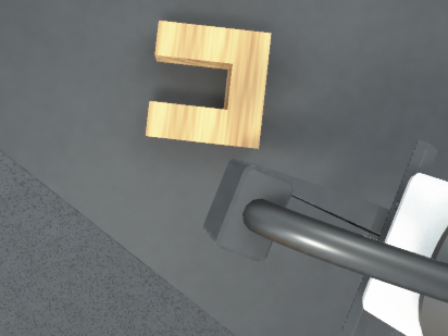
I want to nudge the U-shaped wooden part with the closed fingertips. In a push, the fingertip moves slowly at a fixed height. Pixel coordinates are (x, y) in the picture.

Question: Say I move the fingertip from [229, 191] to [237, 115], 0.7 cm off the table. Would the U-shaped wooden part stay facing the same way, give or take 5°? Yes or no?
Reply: No
